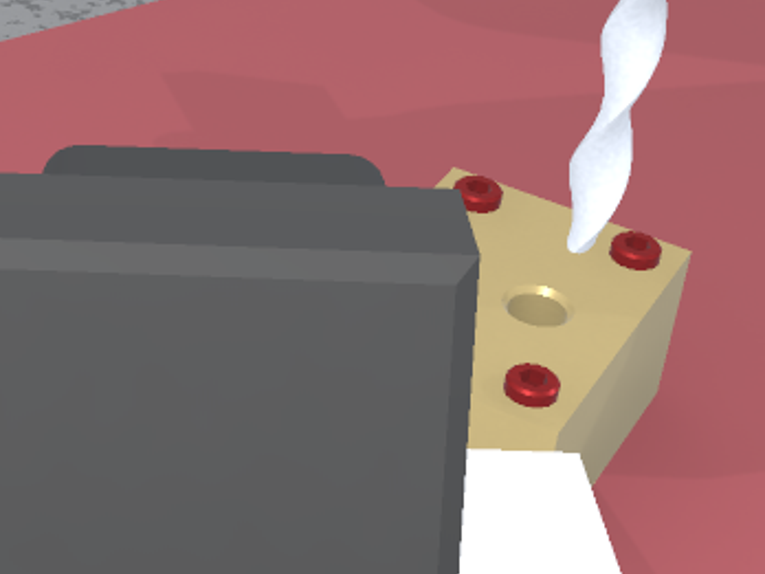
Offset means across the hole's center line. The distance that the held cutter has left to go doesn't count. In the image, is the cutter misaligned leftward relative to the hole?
No
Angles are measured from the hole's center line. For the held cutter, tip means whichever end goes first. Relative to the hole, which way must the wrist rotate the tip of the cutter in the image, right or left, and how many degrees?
Right, 2 degrees
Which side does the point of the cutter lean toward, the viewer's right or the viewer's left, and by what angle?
The viewer's left, 2°
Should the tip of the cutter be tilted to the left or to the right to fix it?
The tip should be tilted to the right.
